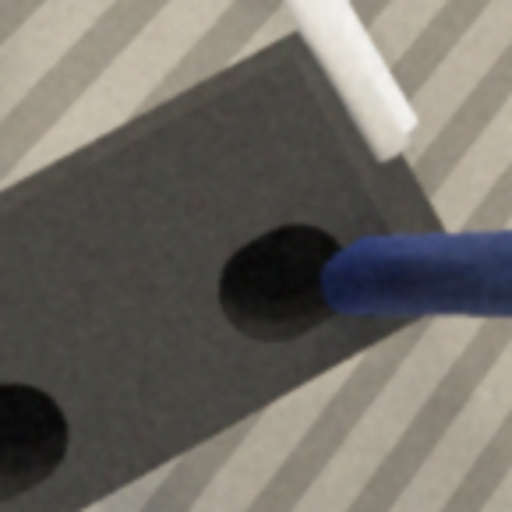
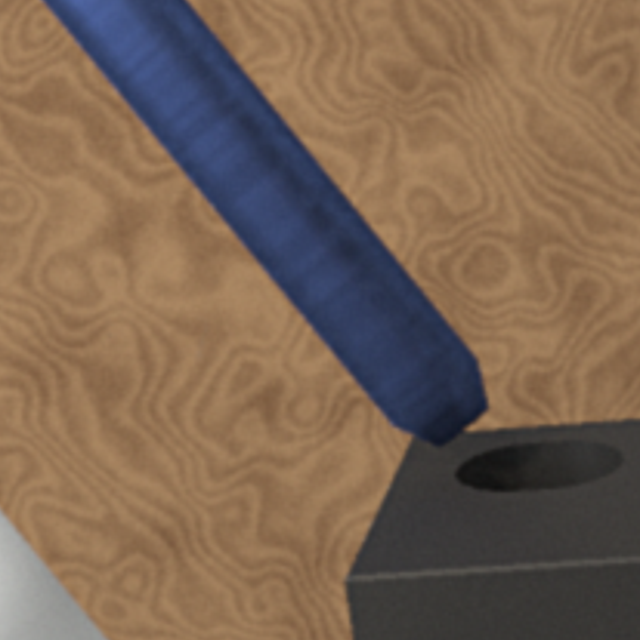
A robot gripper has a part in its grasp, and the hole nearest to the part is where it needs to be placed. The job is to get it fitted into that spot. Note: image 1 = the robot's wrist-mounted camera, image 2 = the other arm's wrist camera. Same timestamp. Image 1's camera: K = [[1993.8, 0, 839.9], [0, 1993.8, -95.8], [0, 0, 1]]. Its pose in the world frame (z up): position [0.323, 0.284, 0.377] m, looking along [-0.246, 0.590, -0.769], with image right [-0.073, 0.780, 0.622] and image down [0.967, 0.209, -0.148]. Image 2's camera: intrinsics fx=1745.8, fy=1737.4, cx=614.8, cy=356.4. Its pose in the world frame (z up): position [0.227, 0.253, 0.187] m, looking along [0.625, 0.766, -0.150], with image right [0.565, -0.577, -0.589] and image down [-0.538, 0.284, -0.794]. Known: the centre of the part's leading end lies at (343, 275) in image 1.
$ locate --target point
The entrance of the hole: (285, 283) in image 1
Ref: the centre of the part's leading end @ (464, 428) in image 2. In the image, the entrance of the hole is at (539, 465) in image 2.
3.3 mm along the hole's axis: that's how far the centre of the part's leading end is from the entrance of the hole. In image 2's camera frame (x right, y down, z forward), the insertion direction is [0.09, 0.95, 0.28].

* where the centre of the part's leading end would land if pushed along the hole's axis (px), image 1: (346, 268)
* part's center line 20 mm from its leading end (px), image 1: (435, 274)
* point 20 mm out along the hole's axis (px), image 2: (514, 241)
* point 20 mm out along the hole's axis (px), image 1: (265, 331)
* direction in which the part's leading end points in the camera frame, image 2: [0.62, 0.78, 0.12]
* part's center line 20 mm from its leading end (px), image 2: (318, 249)
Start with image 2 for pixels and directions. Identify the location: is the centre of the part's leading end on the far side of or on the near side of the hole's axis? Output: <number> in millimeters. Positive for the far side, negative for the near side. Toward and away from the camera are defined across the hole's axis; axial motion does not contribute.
2.9
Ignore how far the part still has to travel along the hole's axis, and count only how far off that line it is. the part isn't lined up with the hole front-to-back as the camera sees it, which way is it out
back, away from the camera
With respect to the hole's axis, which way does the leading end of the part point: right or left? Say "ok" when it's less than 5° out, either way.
right
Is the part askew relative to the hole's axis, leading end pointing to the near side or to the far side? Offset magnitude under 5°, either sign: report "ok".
near side
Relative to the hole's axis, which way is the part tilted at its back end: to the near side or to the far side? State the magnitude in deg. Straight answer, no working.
11° to the far side
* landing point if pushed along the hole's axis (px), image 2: (468, 462)
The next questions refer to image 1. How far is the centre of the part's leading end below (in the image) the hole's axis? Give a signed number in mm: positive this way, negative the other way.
-1.3
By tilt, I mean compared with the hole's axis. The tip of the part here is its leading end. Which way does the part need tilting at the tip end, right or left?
Right
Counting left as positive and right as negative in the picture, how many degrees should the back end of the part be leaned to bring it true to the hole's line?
31°
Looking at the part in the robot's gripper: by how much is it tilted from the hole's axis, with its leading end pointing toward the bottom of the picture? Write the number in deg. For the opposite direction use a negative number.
11
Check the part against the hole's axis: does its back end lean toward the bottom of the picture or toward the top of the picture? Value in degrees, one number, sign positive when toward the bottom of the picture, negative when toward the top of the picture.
-11
